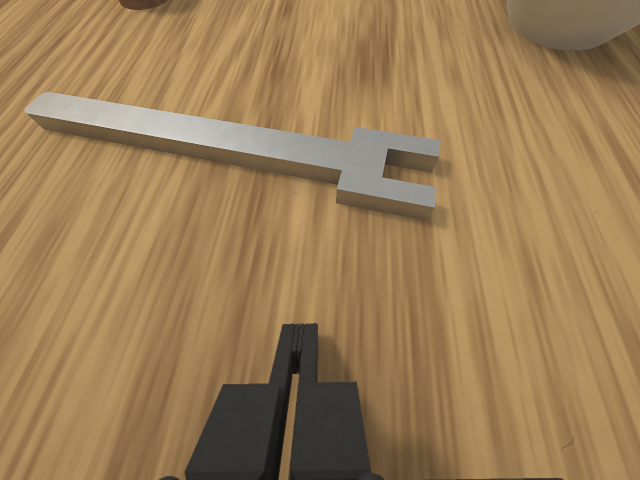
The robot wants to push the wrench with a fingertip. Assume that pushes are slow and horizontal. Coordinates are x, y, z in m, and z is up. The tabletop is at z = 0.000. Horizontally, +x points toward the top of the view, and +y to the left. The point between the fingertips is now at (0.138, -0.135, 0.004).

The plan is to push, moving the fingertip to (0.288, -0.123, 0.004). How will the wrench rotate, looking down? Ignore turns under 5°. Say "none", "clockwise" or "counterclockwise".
counterclockwise

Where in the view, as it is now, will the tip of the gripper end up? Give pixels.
(289, 94)

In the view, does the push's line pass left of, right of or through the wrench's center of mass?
Right of it
